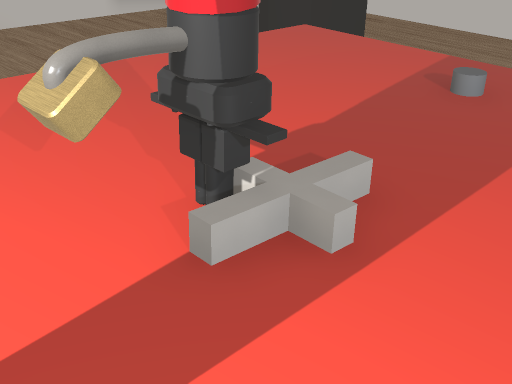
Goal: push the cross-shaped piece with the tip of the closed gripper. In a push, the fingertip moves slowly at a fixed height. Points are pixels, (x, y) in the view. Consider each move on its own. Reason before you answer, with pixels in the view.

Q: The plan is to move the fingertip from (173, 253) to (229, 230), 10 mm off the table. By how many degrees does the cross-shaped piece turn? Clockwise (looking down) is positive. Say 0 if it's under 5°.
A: Center of mass: (288, 201)
Looking along the push, its line passes 1 mm left of the center of mass.
That leaves almost no lever to turn it.
Answer: 0

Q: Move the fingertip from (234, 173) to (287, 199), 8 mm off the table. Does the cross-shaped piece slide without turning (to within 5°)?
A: Center of mass: (288, 201)
Looking along the push, its line passes 9 mm left of the center of mass.
Pushing on the left turns it clockwise.
Answer: No
